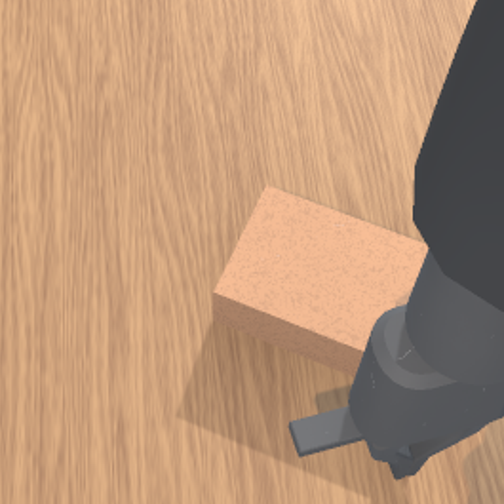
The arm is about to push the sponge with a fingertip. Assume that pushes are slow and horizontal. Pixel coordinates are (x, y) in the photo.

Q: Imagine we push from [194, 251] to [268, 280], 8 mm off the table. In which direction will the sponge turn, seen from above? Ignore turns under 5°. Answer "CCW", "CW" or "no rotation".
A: no rotation
